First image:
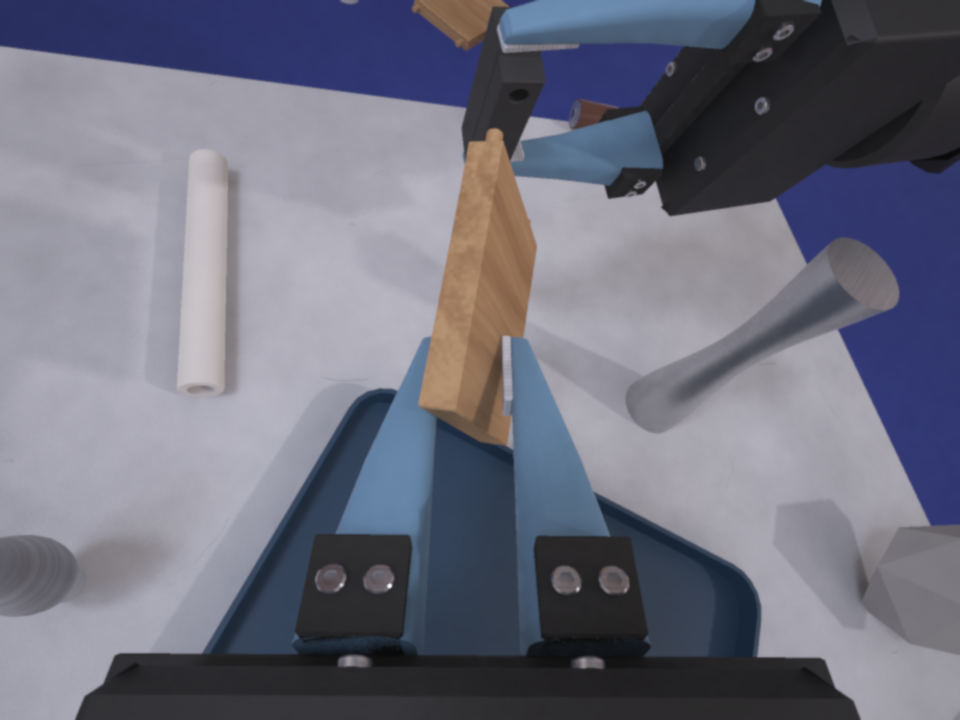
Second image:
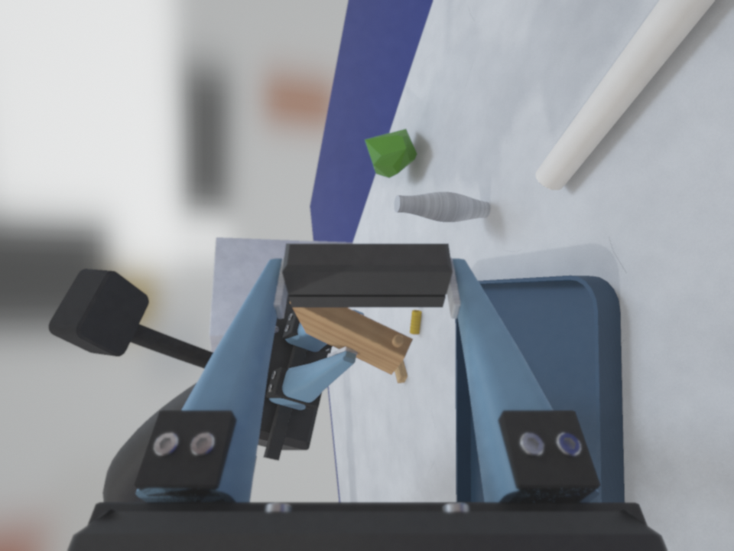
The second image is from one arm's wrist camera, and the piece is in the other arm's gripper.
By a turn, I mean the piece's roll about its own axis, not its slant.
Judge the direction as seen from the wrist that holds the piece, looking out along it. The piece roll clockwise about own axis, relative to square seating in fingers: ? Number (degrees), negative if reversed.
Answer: -15
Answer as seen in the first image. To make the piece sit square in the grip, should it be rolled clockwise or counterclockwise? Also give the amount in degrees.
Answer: Clockwise, 15 deg
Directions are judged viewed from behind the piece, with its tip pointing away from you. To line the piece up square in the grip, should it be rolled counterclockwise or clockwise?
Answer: Clockwise
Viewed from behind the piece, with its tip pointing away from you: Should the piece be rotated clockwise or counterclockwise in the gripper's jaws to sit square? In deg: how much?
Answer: Clockwise, 15 deg
